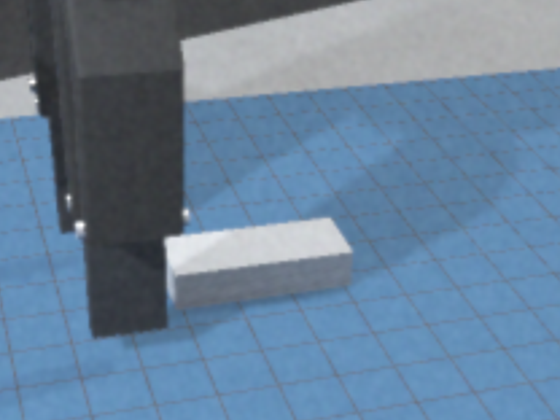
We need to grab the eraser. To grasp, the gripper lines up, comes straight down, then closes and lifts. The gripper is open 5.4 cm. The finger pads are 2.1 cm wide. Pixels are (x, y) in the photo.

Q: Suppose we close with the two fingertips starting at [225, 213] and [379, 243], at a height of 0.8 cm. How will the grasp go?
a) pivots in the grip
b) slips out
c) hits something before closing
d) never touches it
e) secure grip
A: b
